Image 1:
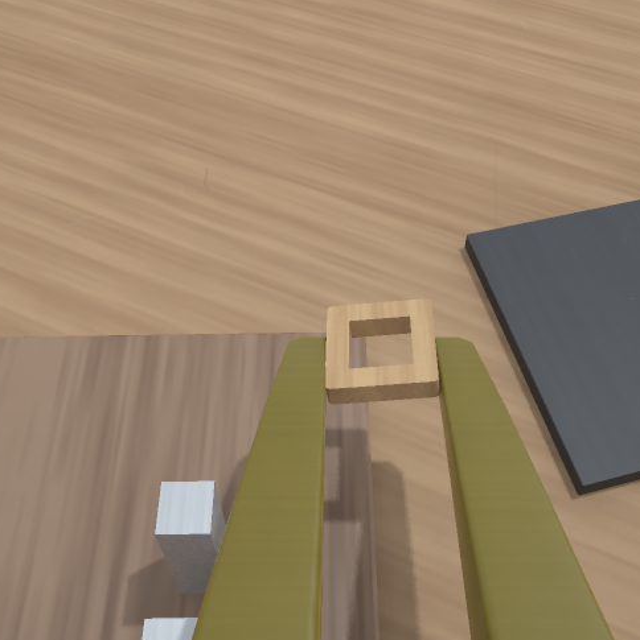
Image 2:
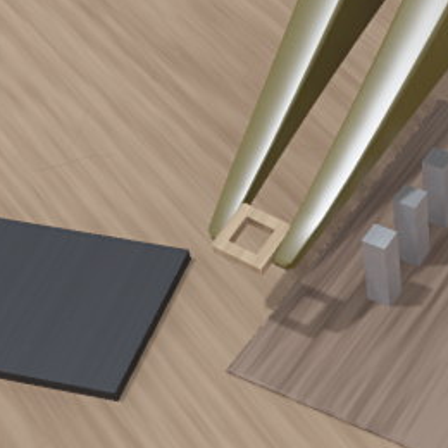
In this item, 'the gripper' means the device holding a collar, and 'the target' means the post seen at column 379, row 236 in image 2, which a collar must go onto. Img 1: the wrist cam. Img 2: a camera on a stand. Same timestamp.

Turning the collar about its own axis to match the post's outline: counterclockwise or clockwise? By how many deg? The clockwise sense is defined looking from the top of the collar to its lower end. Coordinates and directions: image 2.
counterclockwise, 1 degree

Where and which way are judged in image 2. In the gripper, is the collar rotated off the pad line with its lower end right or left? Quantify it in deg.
Hard to tell from this view: somewhere between 32 degrees left and 0 degrees. I'd look again from closer, or from another side.

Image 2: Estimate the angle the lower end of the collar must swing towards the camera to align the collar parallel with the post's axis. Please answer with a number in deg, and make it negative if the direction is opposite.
12

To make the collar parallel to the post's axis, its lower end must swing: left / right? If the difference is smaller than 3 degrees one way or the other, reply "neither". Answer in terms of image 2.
neither

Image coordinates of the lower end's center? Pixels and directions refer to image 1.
(382, 358)

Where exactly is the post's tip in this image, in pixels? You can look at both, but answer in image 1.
(185, 507)

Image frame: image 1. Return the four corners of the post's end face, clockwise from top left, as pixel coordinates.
(161, 481), (214, 481), (210, 533), (155, 534)

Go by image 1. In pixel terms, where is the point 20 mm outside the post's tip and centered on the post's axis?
(166, 449)

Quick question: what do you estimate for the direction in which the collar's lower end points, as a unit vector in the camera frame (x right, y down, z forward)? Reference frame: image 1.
[0.13, 0.76, 0.64]

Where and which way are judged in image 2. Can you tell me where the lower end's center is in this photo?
(253, 242)

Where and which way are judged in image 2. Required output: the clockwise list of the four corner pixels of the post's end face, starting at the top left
(374, 223), (397, 231), (384, 249), (361, 240)

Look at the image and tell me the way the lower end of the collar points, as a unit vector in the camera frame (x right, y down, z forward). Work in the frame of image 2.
[-0.02, 0.44, 0.90]

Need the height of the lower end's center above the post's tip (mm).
4.4 mm

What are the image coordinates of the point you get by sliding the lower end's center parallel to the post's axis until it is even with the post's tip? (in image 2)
(255, 252)

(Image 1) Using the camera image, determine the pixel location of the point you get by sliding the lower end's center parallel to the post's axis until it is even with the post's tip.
(381, 372)
